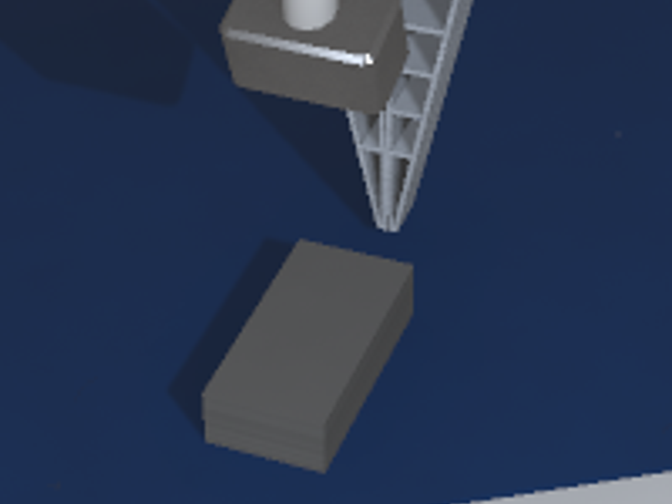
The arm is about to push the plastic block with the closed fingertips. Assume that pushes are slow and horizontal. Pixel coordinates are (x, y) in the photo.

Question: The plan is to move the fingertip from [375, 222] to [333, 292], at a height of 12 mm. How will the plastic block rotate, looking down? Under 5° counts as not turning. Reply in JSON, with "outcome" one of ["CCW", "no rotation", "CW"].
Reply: {"outcome": "no rotation"}
